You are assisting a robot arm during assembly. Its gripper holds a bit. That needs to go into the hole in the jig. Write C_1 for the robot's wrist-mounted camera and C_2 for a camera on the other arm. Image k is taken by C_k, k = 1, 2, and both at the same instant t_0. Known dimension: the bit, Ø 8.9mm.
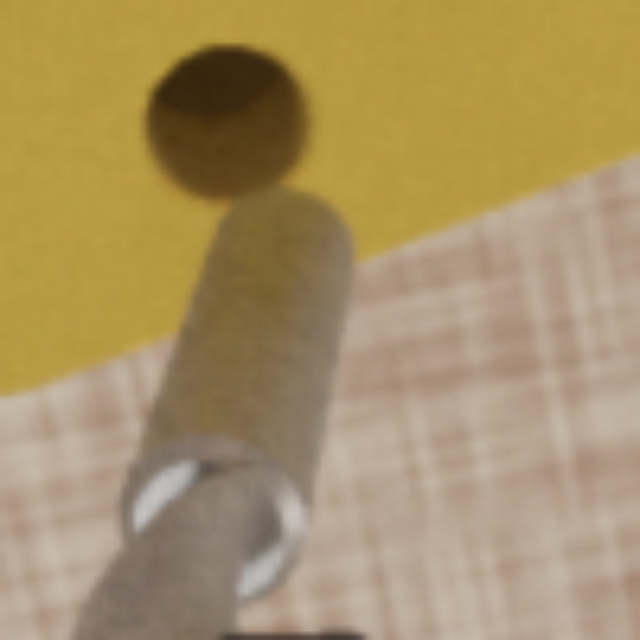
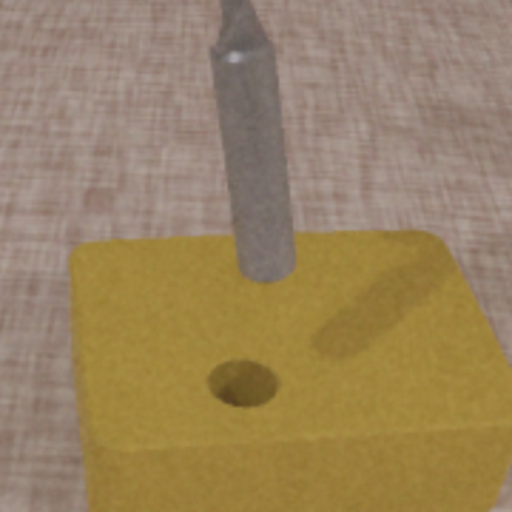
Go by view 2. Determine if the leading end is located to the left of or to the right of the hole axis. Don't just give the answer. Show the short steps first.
Leading end at (267,269), hole at (243,380)
Gap along the axis ≈ 23.8 mm
Pushed straight in, it lands at (253,384)
Its miss has a component of 10.7 px to the right
Scale that way ≈ 6.02 px/mm
Offset = 10.7 / 6.02 = 1.8 mm
Answer: Right
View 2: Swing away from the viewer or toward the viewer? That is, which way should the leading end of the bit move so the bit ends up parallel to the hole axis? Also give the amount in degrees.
Away, 1 degree
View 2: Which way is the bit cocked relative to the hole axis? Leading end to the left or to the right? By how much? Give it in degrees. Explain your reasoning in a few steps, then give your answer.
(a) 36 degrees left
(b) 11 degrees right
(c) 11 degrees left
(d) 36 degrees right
Leading end at (267,269)
30 mm back along its center line: (247,91)
If it were straight, that would be at (288,95)
The difference has a component of 41.2 px to the left
At about 7.36 px/mm, that's 41.2 / 7.36 = 5.6 mm
Its back end leans asin(5.6 / 30) = 11° that way, so its leading end points to the right
Answer: b
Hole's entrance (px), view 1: (227,126)
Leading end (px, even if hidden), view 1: (284,250)
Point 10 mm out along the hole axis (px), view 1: (237,172)
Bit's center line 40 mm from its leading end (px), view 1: (201,558)
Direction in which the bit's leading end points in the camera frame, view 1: [0.18, -0.23, 0.96]
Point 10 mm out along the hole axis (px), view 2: (248,334)
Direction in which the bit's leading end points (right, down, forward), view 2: [0.17, 0.72, 0.68]
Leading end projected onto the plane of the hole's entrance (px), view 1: (252,131)
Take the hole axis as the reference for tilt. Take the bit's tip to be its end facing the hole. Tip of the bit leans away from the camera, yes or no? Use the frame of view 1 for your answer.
Yes
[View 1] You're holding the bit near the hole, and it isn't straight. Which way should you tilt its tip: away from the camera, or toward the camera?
toward
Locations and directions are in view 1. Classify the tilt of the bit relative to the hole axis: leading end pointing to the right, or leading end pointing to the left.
Right
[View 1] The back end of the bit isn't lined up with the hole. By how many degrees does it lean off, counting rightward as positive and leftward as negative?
-10°
